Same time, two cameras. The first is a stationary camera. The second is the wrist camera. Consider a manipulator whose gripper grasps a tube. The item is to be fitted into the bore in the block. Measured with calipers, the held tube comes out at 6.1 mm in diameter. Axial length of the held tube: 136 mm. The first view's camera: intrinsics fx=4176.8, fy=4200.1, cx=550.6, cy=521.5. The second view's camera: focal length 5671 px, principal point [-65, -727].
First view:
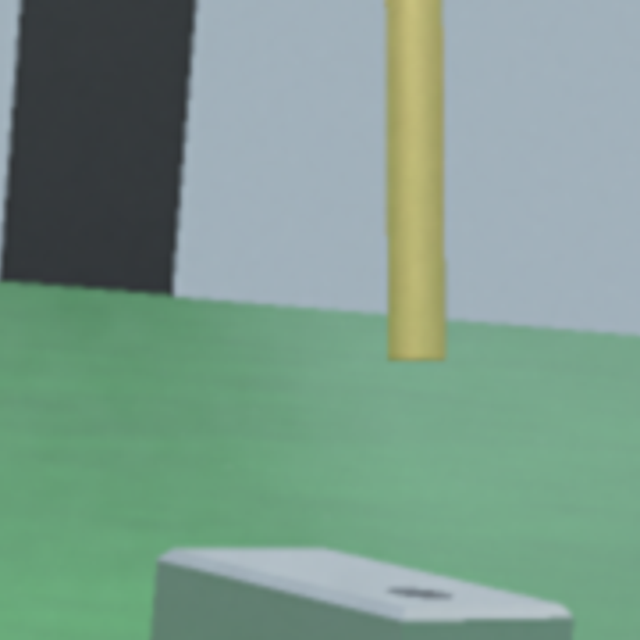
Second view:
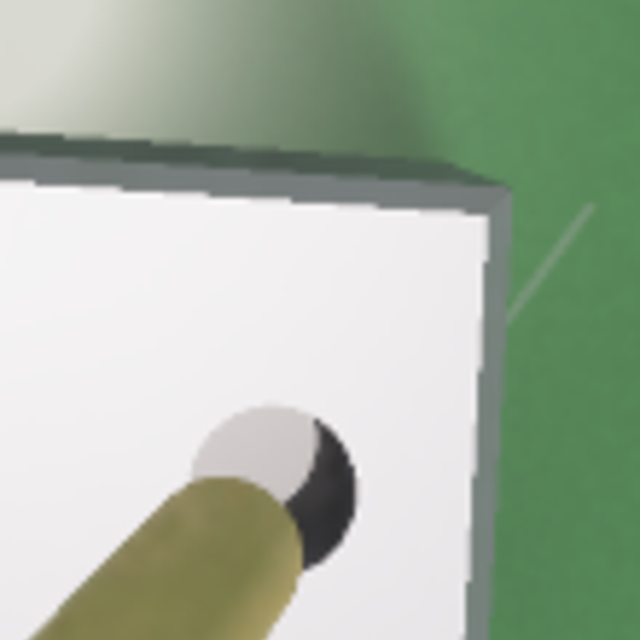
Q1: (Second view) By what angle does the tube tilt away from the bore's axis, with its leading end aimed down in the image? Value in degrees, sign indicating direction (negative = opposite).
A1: 0

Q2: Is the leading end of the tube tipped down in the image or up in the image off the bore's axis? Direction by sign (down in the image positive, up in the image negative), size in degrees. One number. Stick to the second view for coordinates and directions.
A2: 0

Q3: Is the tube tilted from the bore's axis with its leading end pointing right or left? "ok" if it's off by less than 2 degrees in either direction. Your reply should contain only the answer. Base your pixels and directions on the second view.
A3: right

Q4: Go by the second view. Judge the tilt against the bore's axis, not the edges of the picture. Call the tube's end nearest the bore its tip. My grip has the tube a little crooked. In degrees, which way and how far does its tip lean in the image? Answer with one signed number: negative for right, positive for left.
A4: -8°

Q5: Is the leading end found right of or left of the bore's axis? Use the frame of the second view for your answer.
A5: left

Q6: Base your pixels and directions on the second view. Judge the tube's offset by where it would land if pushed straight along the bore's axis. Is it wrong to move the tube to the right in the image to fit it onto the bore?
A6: No
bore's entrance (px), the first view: [420, 593]
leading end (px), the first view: [416, 360]
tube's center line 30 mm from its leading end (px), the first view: [414, 69]
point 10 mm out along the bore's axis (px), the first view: [428, 497]
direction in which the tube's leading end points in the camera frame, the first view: [0.01, 1.00, 0.01]
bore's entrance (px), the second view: [273, 491]
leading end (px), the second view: [222, 557]
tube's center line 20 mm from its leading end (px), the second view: [173, 619]
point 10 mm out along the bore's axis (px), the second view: [287, 514]
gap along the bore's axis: 23.9 mm
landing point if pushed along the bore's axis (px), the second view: [194, 497]
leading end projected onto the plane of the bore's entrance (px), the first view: [396, 588]
